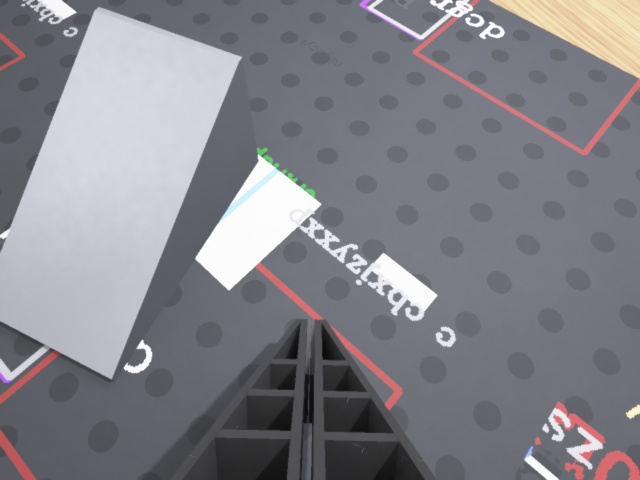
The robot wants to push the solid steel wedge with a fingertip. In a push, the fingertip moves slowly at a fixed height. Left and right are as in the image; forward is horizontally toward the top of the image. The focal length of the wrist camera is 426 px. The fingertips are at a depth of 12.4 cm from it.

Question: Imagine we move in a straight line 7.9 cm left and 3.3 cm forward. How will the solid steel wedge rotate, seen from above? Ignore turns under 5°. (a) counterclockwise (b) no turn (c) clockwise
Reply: c

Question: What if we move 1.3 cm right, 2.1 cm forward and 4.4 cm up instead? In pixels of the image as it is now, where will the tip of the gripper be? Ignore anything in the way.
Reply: (370, 197)

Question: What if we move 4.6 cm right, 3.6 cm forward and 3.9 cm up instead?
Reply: (495, 160)

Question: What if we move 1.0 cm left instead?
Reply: (274, 340)
